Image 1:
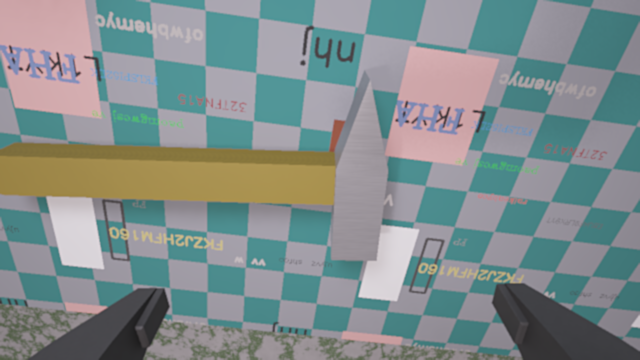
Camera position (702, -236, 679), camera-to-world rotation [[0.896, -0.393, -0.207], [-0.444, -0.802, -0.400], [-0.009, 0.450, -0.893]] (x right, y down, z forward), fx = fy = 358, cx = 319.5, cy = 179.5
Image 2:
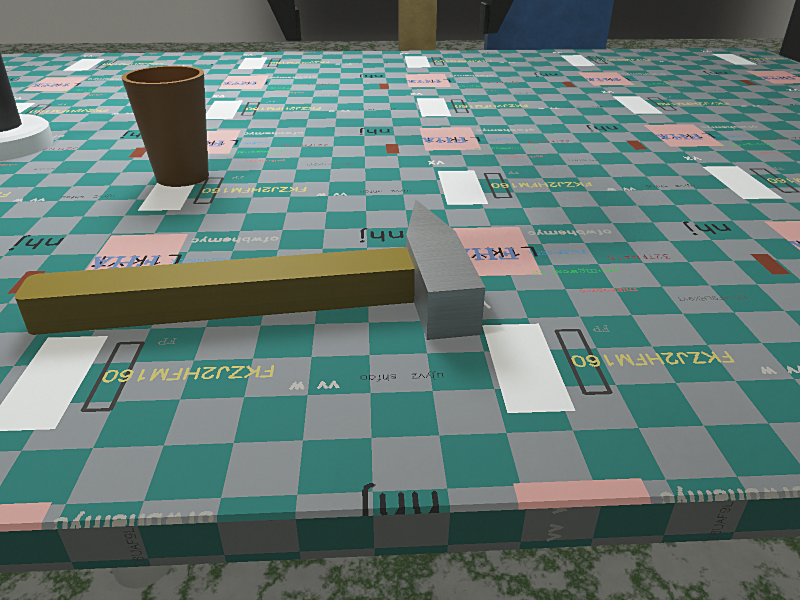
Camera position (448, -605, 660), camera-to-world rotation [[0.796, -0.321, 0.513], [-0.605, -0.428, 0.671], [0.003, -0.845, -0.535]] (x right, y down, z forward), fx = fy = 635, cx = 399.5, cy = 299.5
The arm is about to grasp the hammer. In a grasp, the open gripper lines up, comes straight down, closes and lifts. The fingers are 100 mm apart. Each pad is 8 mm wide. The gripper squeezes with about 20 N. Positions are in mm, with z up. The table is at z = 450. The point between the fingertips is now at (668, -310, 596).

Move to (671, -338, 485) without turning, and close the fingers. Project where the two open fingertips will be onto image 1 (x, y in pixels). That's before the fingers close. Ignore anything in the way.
(270, 192) and (433, 189)

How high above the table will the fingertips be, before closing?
35 mm

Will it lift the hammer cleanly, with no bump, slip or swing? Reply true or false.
false
